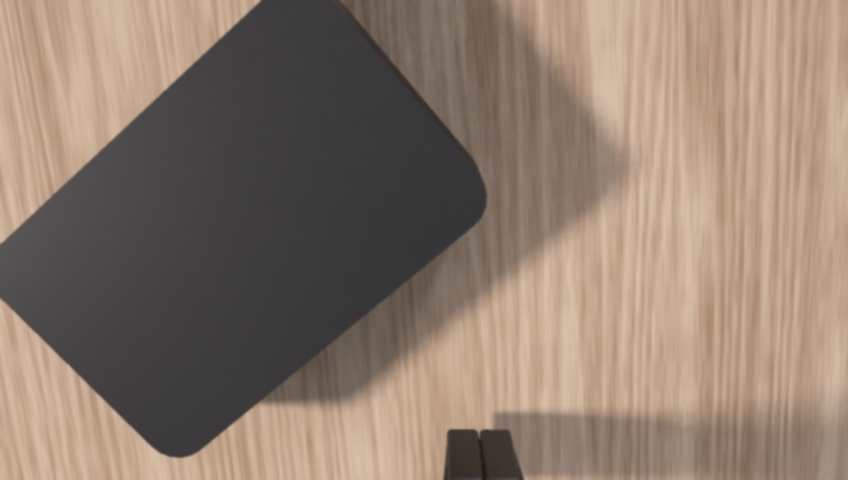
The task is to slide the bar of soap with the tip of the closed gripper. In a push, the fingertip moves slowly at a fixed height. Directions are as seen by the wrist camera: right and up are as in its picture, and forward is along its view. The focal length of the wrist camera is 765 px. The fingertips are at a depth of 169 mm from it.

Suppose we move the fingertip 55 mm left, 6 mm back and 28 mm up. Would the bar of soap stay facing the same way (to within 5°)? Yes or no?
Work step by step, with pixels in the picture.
The push goes from (478, 461) to (224, 339).
In the picture, it goes mostly left.
The center of mass is at (249, 223). Projected to the push's height, it's at (253, 219).
The push's line passes below the center of mass.
Pushing left, below the center of mass, turns it clockwise.
Answer: No

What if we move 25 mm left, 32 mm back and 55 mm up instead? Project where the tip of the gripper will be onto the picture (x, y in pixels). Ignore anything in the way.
(352, 209)

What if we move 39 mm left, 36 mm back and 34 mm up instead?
(271, 328)
